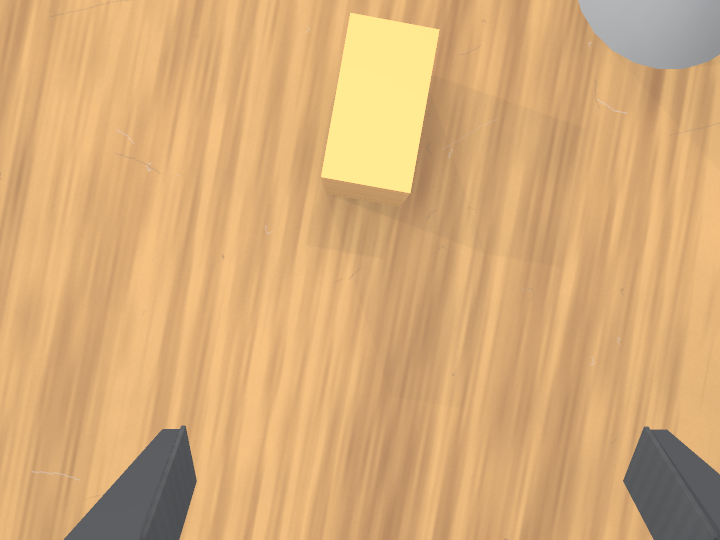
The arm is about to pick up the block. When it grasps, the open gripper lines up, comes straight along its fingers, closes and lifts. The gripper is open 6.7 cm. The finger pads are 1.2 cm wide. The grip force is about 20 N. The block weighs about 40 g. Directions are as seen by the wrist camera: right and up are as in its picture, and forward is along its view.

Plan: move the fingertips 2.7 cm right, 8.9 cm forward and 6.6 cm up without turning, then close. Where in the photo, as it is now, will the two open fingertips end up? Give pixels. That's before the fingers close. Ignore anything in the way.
(366, 150) and (575, 152)

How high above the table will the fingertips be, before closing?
2.1 cm

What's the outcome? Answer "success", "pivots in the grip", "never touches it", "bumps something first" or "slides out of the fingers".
bumps something first
